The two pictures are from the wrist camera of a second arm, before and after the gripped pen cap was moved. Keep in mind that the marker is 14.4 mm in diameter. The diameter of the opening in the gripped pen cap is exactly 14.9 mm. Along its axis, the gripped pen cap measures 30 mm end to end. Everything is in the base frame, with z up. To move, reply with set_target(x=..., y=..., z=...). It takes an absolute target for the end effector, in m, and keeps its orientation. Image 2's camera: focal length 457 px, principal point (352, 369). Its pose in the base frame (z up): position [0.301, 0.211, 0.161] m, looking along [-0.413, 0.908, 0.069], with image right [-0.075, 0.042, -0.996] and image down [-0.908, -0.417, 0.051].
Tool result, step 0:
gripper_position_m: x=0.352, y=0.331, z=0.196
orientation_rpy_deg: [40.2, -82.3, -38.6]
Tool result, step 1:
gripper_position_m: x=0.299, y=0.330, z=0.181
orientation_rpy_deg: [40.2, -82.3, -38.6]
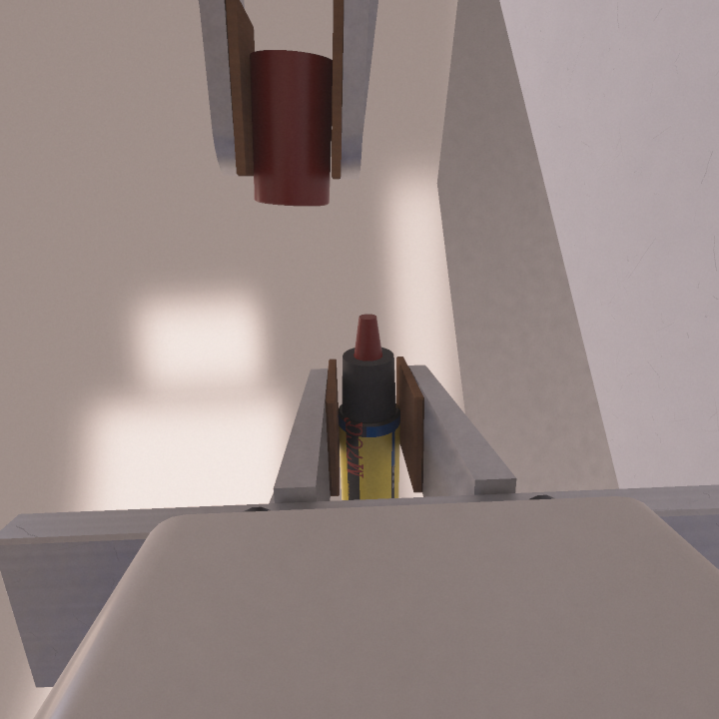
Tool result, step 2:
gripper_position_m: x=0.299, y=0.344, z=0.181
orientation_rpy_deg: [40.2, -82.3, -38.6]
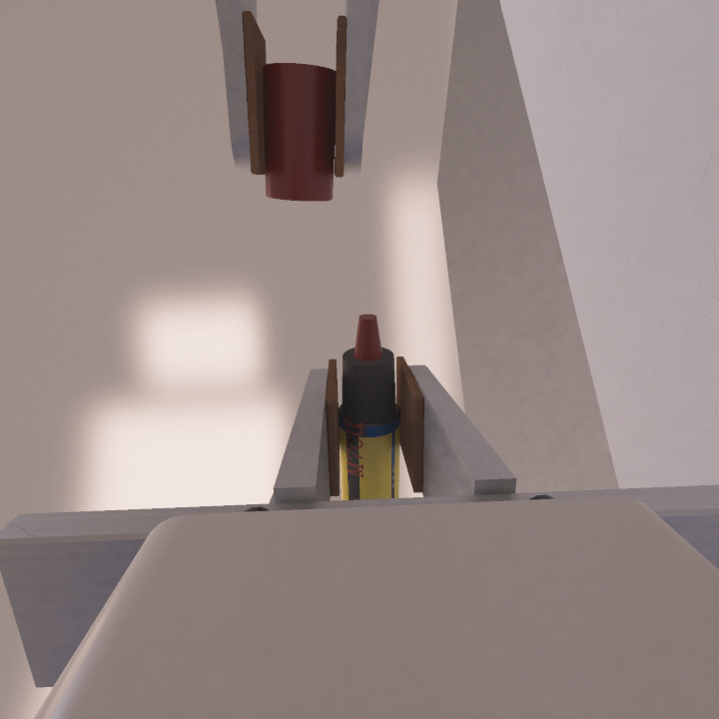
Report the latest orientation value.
[40.2, -82.3, -38.6]
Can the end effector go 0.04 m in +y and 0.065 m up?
set_target(x=0.299, y=0.384, z=0.246)
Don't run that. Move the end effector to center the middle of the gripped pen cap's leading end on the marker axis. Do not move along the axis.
set_target(x=0.298, y=0.315, z=0.162)
